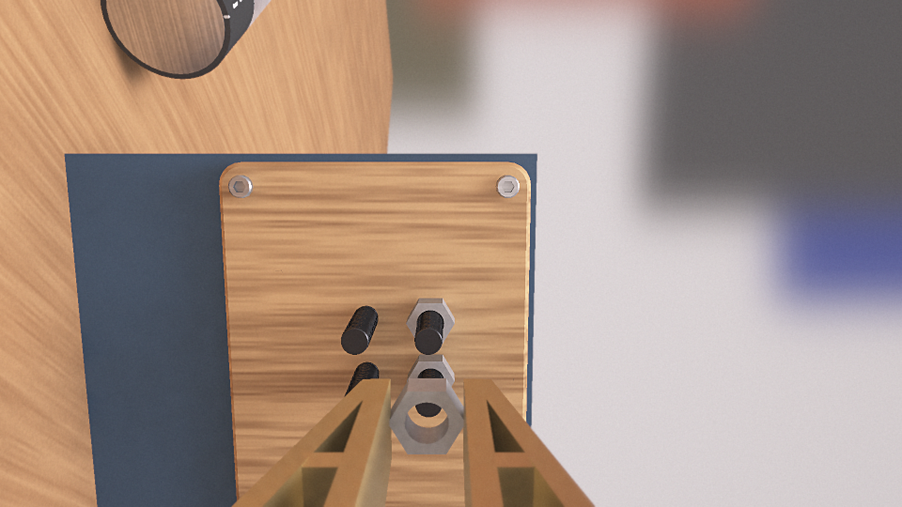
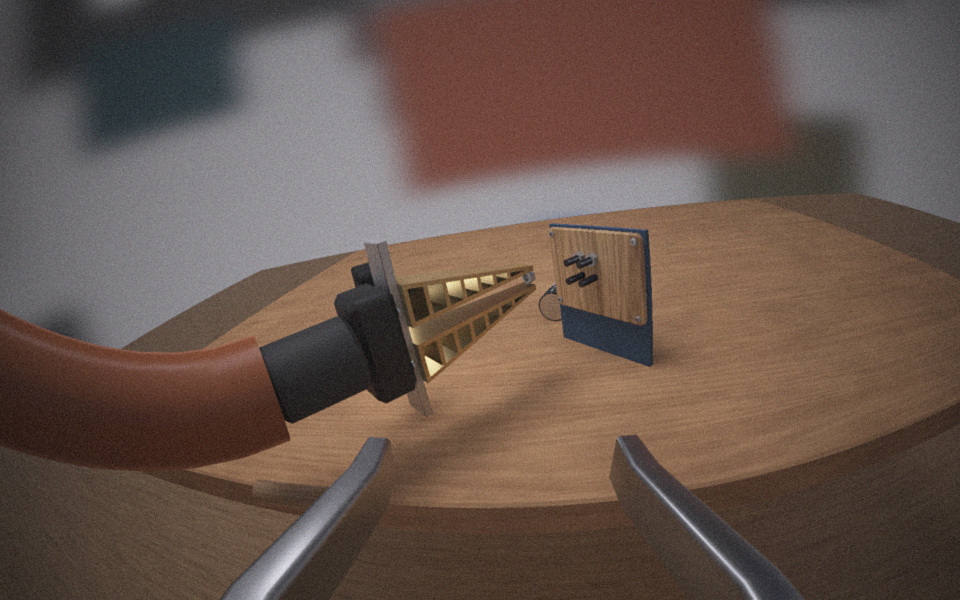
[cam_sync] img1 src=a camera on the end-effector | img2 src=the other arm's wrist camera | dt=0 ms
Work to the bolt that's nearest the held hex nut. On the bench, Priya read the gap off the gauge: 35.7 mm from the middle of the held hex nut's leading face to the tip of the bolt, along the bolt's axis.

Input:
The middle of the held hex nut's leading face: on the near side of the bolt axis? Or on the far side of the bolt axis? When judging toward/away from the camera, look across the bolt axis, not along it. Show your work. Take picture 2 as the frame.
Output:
Picture 2: leading end at (531, 275), bolt at (565, 263)
Picture 1: leading end at (427, 408), bolt at (428, 341)
Let g be the gap along the axis, d the offset away from picture 2's camera, and s the offset downward in picture 2
s ≈ -1.5 mm
In picture 2 it looks 27.0 mm out along the axis: 0.74 g + 0.67 d = 27.0
In picture 1 it looks 9.8 mm out along the axis: 0.31 g - 0.84 d + 0.44 s = 9.8
Solving: g = 35.8 mm, d = 0.8 mm
=> Far side

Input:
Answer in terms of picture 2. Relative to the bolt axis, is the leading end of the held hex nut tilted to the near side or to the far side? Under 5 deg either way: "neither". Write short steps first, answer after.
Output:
Leading end at (531, 275)
10 mm back along its center line: (520, 279)
If it were straight, that would be at (520, 279)
The difference has a component of 0.1 px to the near side
At about 0.8 px/mm, that's 0.1 / 0.8 = 0.1 mm
Its back end leans asin(0.1 / 10) = 1° that way, so its leading end points to the far side
=> neither
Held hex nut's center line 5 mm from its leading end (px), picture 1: (426, 422)
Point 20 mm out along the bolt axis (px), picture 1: (424, 377)
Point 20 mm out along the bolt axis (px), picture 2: (547, 270)
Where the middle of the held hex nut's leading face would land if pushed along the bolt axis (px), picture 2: (564, 261)
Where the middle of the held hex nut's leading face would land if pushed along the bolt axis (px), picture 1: (433, 336)
